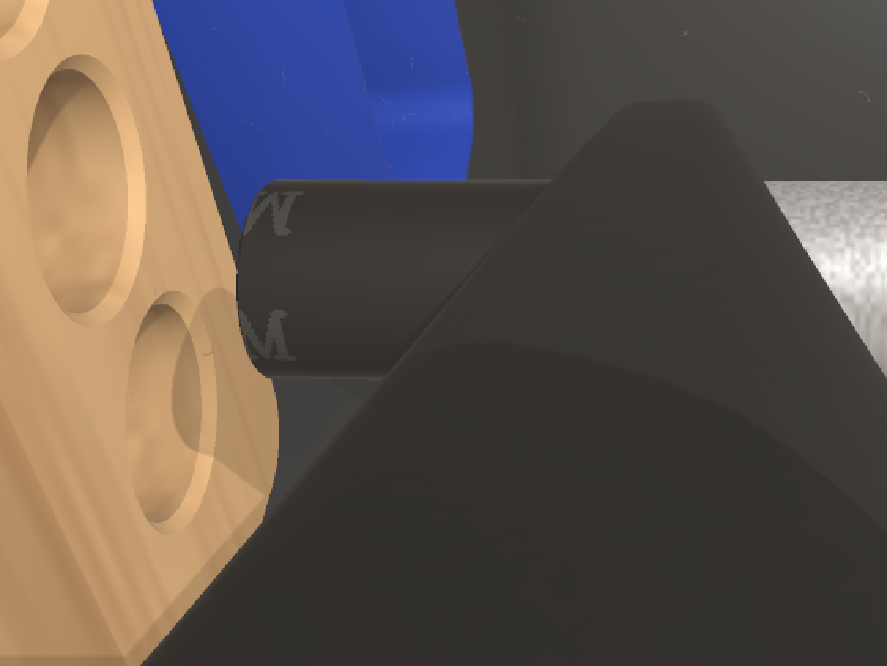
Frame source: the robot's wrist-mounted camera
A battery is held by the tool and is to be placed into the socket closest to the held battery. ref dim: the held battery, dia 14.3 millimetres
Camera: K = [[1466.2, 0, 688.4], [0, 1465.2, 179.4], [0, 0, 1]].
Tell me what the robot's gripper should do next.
Swing the battery's rear end 3° toward the top of the picture and 3° further from the camera, pivoting on its tip. Move the battery 6.8 mm toward the top of the picture and 3.0 mm nearer to the camera. Then slide it straight in.
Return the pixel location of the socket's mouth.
[91, 190]
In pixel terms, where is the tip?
[271, 278]
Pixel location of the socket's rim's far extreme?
[140, 192]
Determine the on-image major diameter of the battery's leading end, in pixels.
198
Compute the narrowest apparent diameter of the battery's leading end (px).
72
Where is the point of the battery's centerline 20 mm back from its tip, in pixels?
[545, 280]
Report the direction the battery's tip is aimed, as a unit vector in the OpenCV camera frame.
[-1.00, 0.00, 0.08]
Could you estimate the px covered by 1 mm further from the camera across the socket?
6.2
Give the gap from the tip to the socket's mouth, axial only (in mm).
11.6
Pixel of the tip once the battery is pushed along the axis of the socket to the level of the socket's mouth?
[112, 285]
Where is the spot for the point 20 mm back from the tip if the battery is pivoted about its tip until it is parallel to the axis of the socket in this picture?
[547, 267]
